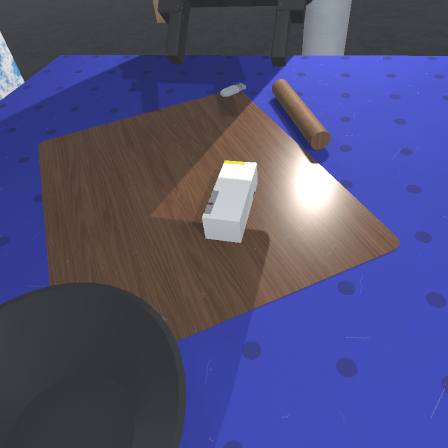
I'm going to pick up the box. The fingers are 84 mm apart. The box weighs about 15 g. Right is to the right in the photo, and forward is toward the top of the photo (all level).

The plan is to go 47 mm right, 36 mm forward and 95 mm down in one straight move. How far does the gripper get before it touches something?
About 84 mm
